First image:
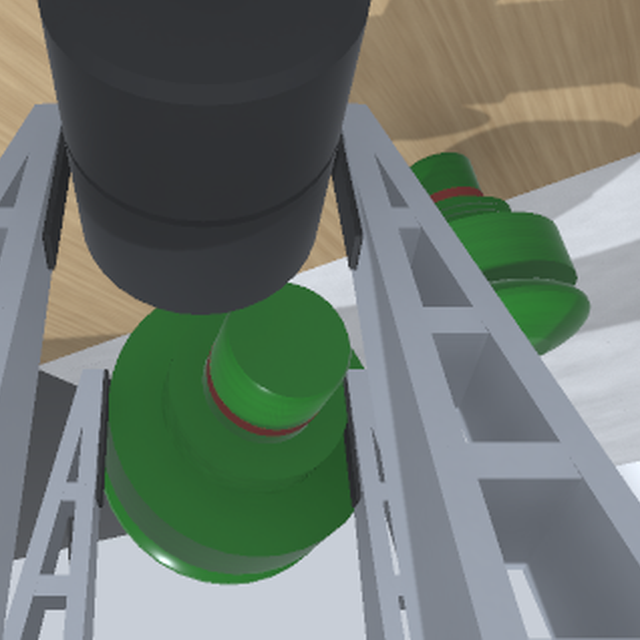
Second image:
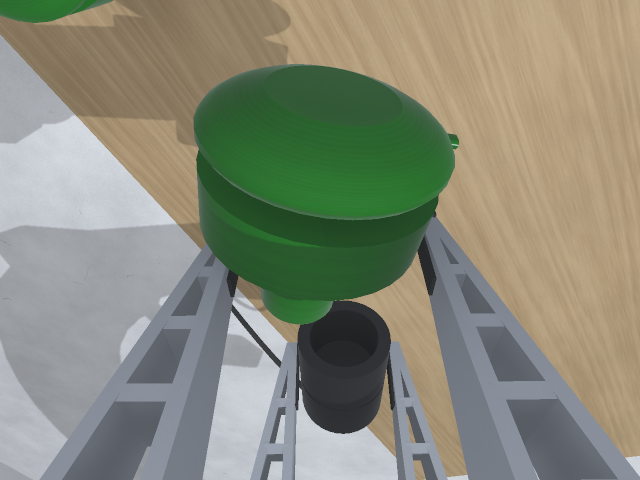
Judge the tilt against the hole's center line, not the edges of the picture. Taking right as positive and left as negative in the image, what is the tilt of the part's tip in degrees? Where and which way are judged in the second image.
-10°

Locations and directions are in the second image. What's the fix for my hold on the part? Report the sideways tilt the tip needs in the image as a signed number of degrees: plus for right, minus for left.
10°

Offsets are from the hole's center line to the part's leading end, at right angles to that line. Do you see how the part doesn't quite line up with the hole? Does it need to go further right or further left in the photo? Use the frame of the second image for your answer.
It needs to go further right.

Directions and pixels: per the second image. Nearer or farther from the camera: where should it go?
farther

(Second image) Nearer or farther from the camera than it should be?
nearer
